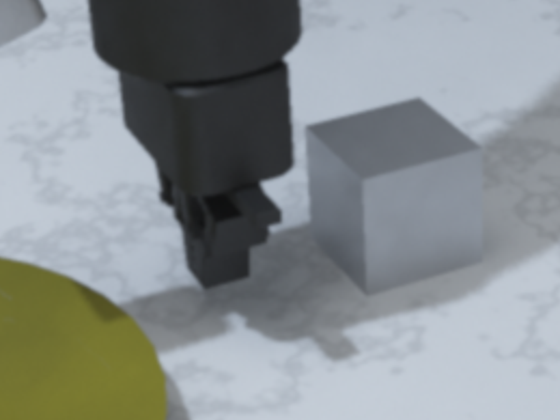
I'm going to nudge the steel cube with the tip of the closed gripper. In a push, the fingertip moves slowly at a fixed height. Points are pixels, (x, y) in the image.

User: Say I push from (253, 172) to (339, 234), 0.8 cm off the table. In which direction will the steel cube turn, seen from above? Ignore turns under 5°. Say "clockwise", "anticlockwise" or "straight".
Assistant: anticlockwise

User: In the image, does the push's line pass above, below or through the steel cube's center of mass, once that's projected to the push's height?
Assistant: Below it
